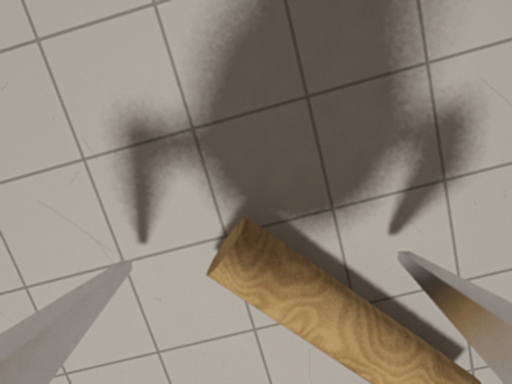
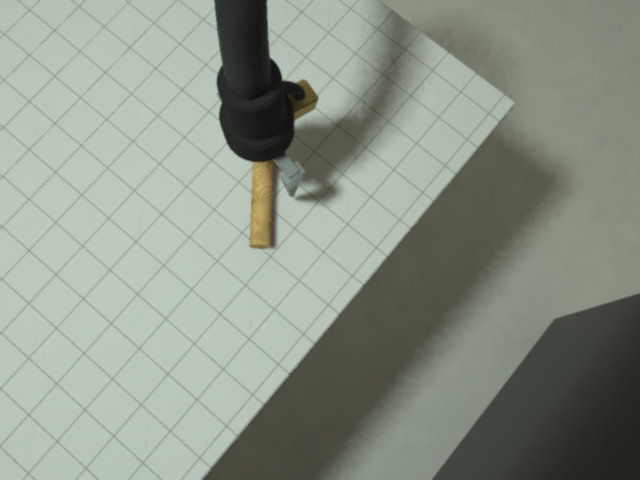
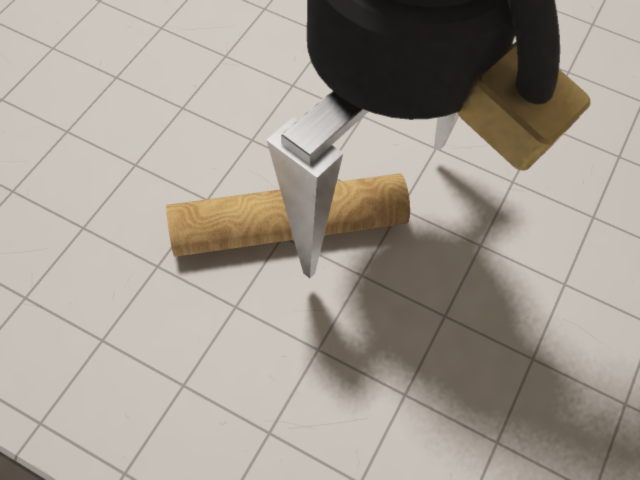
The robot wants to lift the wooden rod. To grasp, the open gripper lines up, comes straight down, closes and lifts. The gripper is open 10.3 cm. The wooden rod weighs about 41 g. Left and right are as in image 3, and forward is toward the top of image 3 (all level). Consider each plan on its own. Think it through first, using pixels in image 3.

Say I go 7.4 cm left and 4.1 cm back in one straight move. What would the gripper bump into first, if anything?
Path of the gripper's tip: [377, 207] to [230, 275]
Height above the table: 1.4 cm to 1.4 cm
After 4.2 cm, a finger hits the wooden rod at [375, 178].
Answer: The wooden rod

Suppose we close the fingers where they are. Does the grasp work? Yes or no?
Open fingertips: [311, 272] and [436, 149]
Their height above the table: 1.4 cm
Way in: clear.
The fingers overlap it by 1.3 cm from their tips.
They meet a corner or a slope.
That's too steep for friction to hold.
Answer: No
